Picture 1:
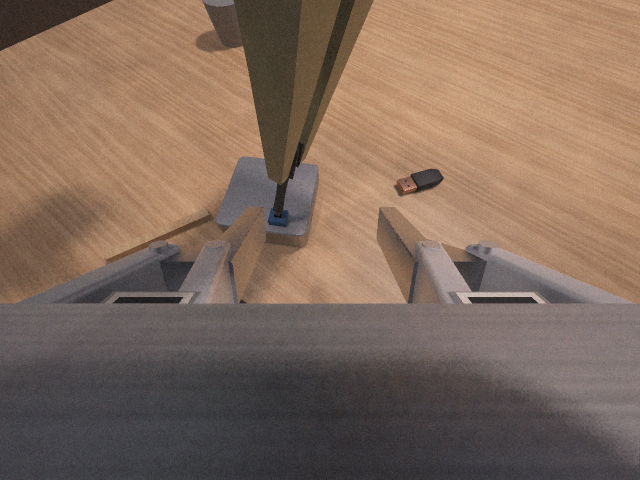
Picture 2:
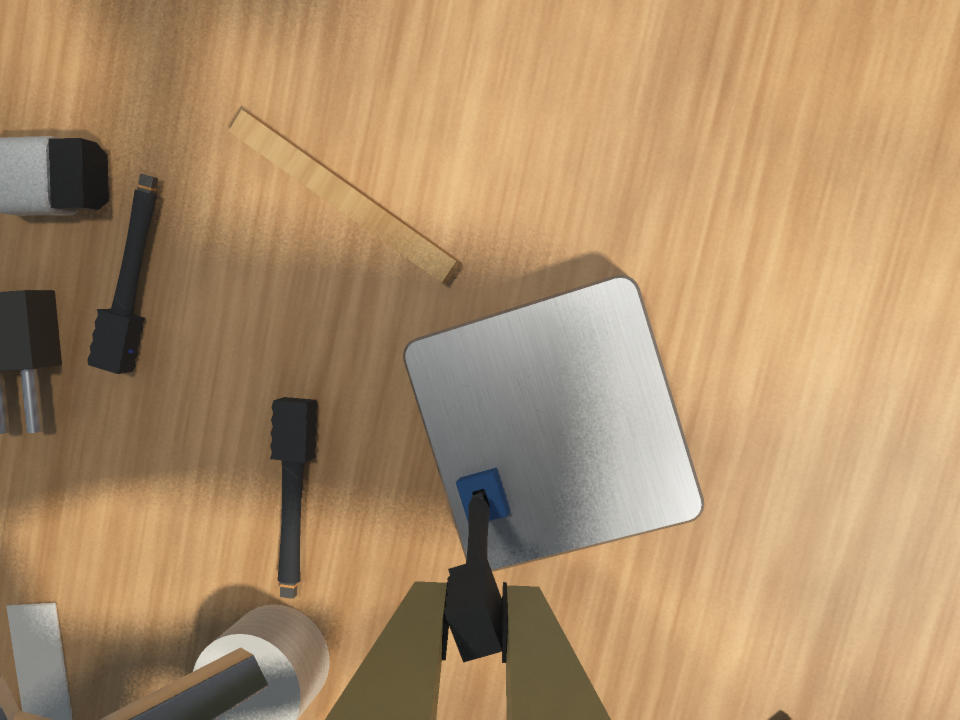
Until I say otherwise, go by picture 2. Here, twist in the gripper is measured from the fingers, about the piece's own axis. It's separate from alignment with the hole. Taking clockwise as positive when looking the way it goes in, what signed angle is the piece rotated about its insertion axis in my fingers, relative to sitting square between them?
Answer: -20.7°
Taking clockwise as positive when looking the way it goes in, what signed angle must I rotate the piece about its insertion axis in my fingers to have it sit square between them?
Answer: 20.7°
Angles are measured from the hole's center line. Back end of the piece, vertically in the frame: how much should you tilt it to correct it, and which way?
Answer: 9.7°, up
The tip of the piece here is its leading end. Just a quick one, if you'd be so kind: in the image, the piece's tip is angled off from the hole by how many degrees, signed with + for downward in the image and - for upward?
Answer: -9.7°
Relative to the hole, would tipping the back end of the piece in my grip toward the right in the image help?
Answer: No
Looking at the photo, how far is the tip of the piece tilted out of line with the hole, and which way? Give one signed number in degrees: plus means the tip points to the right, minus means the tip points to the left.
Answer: -9.4°
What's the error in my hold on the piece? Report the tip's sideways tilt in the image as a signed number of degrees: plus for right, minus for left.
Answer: -9.4°
